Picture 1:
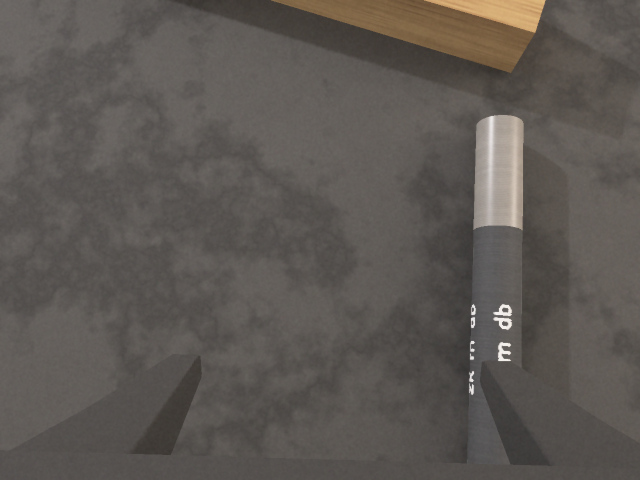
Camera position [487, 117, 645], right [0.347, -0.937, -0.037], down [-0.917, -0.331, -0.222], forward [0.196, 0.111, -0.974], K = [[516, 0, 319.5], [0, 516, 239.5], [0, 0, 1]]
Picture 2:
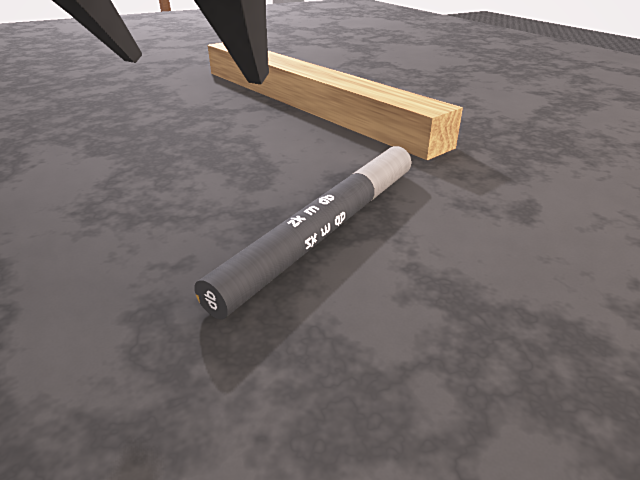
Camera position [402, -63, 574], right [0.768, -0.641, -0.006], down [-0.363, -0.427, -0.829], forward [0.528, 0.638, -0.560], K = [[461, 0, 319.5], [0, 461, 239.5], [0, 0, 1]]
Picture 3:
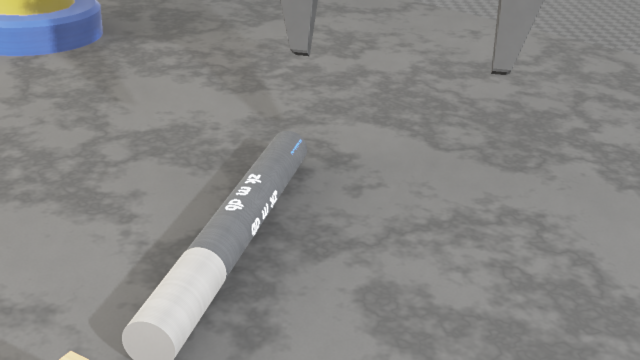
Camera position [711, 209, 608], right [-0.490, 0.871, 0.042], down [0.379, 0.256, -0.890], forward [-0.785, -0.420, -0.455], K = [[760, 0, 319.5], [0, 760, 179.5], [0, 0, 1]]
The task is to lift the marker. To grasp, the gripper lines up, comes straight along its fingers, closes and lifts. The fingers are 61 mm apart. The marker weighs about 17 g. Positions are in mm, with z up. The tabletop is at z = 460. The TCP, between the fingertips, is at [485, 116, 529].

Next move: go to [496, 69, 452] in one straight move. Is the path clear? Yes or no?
No
